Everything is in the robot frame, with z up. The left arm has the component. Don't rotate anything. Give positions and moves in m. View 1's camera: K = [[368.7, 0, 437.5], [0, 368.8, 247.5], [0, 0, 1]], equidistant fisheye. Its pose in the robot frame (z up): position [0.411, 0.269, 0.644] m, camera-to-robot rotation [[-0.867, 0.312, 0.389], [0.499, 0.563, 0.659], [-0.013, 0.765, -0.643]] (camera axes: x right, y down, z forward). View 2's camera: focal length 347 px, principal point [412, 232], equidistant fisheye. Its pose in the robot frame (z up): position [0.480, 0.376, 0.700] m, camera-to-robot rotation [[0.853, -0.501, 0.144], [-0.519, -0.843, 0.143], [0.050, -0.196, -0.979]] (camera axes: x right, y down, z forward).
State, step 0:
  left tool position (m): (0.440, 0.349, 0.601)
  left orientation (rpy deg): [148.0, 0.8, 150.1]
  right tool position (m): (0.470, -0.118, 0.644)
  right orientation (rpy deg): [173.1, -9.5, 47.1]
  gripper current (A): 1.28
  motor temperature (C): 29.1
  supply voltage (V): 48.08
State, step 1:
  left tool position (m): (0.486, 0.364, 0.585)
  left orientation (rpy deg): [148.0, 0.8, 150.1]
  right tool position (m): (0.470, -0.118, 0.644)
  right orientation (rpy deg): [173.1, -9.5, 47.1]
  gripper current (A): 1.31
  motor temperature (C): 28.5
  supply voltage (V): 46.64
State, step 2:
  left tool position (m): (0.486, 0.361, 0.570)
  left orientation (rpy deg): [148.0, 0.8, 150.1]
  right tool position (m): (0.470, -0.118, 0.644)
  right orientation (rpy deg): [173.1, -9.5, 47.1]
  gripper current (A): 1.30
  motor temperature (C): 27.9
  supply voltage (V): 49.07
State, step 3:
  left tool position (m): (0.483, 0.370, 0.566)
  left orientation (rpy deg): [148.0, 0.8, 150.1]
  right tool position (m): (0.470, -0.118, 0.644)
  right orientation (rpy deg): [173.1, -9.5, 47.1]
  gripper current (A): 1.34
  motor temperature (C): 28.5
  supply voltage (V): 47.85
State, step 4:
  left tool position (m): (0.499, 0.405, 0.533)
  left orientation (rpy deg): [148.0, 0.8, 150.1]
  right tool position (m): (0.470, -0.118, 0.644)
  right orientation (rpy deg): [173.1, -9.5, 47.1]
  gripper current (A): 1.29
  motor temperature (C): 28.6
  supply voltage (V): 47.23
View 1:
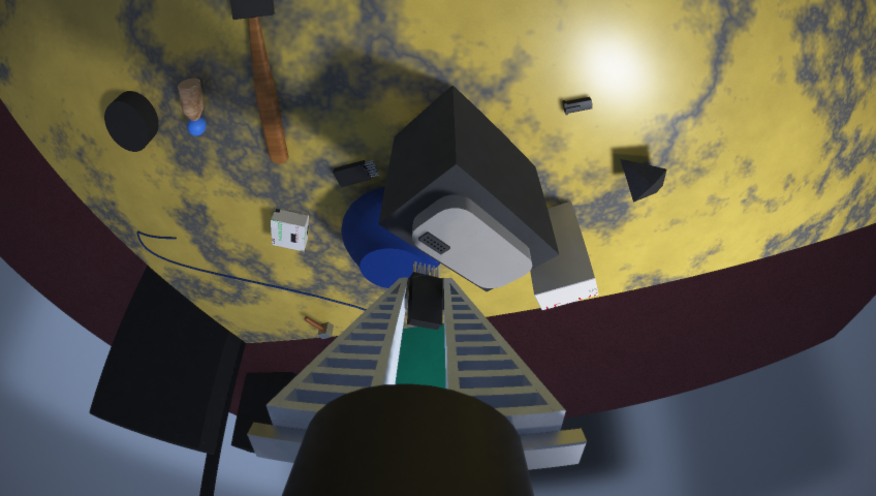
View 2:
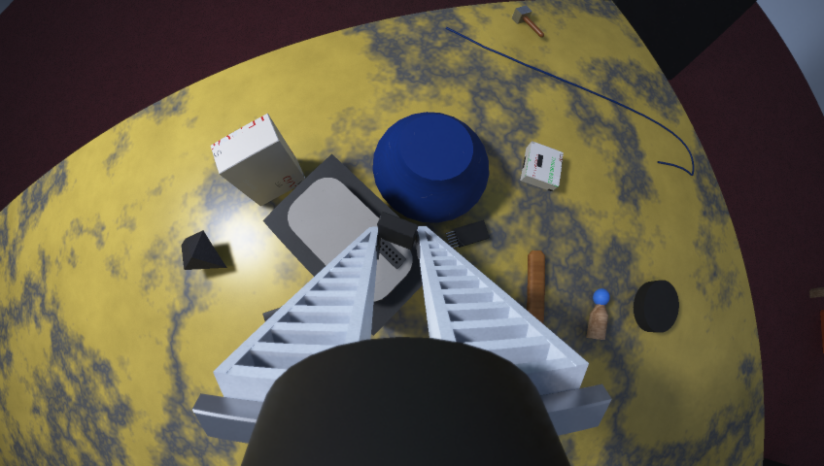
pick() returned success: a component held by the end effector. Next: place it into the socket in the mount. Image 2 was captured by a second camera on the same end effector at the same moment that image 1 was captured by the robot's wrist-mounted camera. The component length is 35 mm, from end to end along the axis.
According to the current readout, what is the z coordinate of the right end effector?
0.644

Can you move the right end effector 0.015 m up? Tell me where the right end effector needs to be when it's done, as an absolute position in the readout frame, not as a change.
(0.470, -0.118, 0.659)
